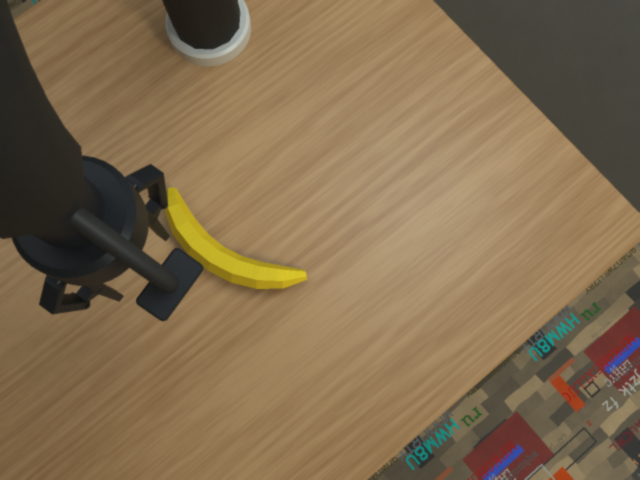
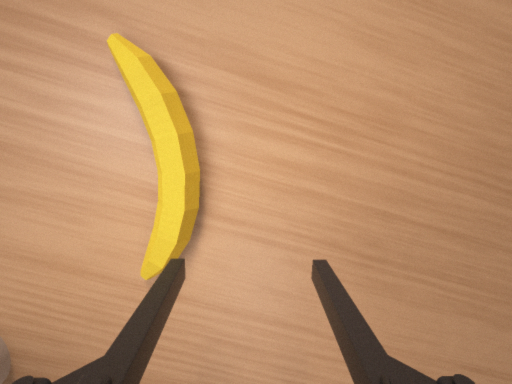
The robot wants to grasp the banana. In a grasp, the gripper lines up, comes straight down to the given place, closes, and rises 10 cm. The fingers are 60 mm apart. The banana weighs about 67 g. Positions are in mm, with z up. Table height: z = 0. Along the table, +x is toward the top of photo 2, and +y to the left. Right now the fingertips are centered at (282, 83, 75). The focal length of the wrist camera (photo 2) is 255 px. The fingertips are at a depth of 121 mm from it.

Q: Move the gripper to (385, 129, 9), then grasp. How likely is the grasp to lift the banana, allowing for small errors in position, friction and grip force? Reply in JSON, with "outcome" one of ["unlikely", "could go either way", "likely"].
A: {"outcome": "unlikely"}

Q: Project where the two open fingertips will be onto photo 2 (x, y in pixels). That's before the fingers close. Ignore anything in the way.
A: (126, 63) and (223, 65)
